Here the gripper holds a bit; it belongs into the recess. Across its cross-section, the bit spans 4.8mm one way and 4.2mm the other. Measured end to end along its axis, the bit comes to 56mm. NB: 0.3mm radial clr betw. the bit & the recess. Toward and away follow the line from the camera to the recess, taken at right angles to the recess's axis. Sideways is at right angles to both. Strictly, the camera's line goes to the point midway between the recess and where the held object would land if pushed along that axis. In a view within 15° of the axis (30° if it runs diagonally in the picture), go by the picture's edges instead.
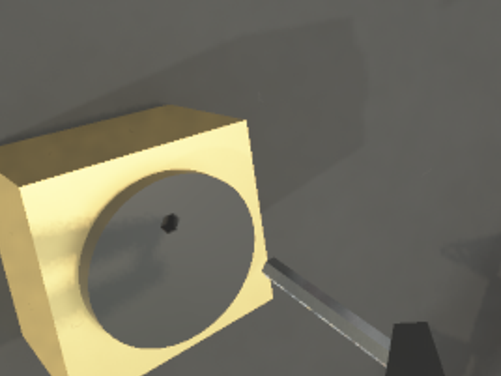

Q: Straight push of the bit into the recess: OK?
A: No. Swing the bit's tail end 6° up in the image and 8° closer to the camera, pivoting on its leading end. Shift the bit 1.7 mm down in the image and 1.9 mm closer to the camera. Then guide it straight in.
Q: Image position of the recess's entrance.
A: (170, 223)
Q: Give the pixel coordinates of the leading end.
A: (269, 266)
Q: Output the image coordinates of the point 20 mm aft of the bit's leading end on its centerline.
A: (328, 309)
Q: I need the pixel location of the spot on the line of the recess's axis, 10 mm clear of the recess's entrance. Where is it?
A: (188, 232)
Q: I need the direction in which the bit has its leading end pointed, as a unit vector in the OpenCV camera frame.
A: [-0.73, -0.26, 0.63]
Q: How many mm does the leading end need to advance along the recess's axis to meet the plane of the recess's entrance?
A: 43.2 mm
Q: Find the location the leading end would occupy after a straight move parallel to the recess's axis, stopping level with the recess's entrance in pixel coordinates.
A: (179, 220)
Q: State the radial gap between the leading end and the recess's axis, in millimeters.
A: 2.6
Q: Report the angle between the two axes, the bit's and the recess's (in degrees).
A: 10
